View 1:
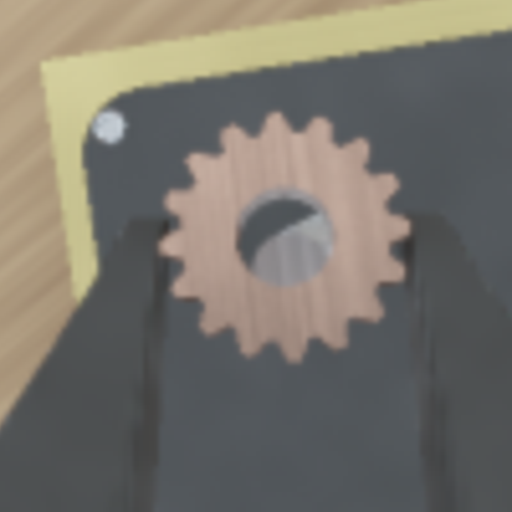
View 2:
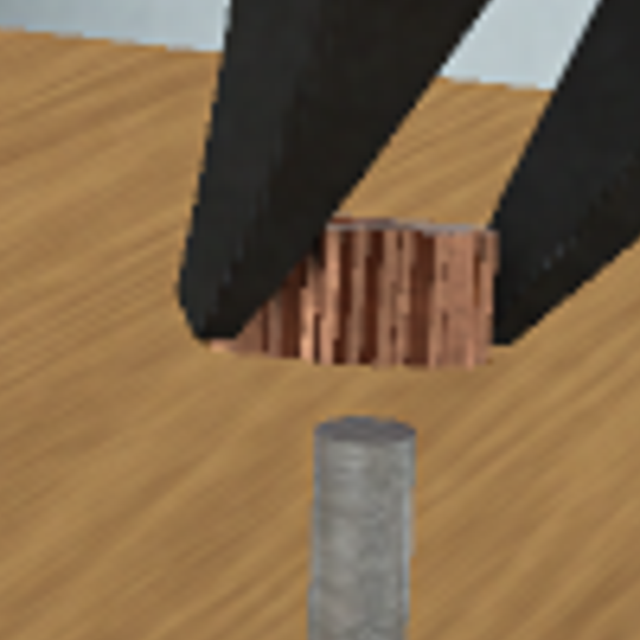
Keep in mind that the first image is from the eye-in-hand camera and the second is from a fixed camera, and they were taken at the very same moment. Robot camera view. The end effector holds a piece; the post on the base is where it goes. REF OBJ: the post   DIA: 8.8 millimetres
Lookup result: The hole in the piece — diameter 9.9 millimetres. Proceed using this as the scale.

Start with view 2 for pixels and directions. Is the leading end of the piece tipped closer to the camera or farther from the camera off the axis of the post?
Closer

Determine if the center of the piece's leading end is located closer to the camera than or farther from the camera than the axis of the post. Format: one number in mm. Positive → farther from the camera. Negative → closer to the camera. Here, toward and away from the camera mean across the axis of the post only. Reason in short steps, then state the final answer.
Leading end at [348, 354], post at [365, 430]
Gap along the axis ≈ 5.9 mm
Pushed straight on, it lands at [345, 420]
Its miss has a component of 9.4 px farther from the camera
Scale that way ≈ 3.07 px/mm
Offset = 9.4 / 3.07 = 3.1 mm
Answer: 3.1
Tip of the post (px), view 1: [291, 272]
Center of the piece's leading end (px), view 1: [285, 244]
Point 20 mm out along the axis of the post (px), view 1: [267, 291]
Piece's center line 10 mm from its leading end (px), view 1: [284, 237]
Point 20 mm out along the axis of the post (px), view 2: [375, 204]
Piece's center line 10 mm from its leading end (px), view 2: [355, 239]
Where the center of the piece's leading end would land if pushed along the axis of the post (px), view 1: [291, 240]
